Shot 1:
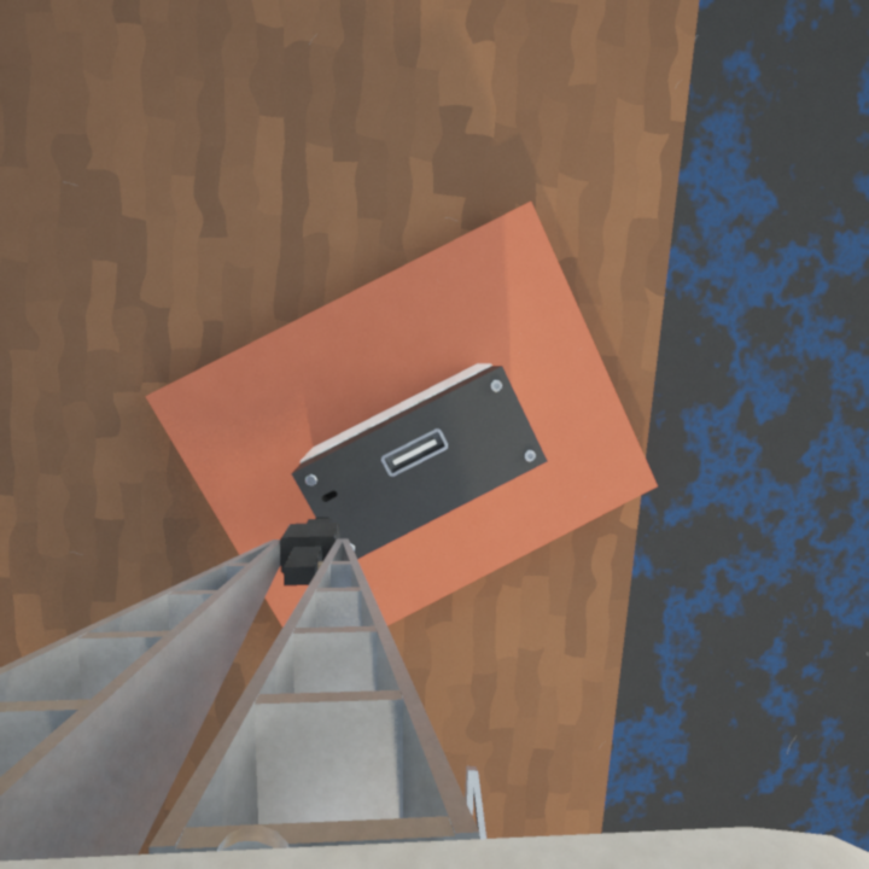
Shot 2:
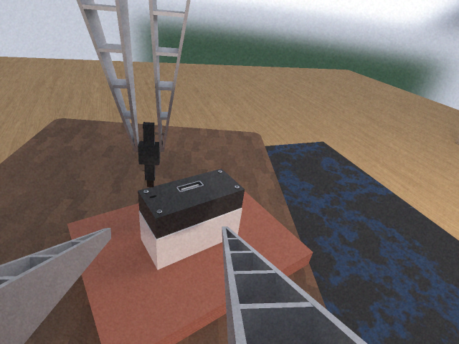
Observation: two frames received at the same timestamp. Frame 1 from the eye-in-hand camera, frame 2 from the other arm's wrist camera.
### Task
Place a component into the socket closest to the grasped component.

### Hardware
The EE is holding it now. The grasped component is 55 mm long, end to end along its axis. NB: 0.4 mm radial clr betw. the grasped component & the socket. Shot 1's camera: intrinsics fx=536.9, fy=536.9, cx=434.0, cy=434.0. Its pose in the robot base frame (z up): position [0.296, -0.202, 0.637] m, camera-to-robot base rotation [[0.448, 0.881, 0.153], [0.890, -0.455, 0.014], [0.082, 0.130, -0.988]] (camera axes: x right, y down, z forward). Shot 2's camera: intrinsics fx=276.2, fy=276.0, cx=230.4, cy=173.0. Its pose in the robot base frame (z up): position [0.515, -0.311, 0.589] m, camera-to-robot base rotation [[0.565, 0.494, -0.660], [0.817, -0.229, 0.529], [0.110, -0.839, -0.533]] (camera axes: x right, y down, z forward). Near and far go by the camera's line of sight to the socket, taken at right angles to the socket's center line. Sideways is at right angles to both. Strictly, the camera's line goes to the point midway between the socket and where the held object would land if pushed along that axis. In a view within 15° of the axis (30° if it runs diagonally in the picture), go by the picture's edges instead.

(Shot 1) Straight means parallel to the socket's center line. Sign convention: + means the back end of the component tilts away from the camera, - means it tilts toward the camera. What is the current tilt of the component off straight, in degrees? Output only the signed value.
-2.1
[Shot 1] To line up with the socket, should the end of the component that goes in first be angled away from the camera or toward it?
toward
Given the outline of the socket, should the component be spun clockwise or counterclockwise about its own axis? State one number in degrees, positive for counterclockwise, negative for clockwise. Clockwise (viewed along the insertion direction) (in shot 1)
+27.0
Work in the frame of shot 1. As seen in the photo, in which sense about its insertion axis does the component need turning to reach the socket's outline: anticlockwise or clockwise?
anticlockwise
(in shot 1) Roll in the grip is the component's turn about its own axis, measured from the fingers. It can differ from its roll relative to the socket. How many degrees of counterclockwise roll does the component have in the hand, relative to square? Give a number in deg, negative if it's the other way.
+0.1
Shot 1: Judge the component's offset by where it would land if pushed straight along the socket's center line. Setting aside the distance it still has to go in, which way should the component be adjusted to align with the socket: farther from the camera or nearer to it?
Nearer
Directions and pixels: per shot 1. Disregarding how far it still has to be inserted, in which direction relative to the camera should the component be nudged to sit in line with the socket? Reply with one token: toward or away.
toward
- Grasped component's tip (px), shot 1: (322, 519)
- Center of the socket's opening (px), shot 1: (329, 496)
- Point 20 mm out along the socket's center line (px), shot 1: (323, 510)
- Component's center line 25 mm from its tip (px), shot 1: (313, 541)
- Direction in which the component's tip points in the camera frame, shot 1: [-0.10, -0.10, 0.99]
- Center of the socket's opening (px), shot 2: (153, 196)
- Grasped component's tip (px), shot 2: (150, 186)
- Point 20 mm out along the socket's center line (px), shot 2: (152, 177)
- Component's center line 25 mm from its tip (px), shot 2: (149, 159)
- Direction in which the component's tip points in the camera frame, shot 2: [-0.12, 0.85, 0.50]
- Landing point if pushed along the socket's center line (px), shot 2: (151, 200)
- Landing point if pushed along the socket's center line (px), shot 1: (327, 509)
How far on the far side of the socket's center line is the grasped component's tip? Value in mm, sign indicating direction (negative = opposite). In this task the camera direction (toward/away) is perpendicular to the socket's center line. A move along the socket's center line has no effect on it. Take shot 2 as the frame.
-4.7
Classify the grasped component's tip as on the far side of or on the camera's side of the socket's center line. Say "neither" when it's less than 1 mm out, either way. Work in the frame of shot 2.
Camera's side
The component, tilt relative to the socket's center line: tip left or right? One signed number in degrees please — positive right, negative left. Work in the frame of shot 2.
-1.3
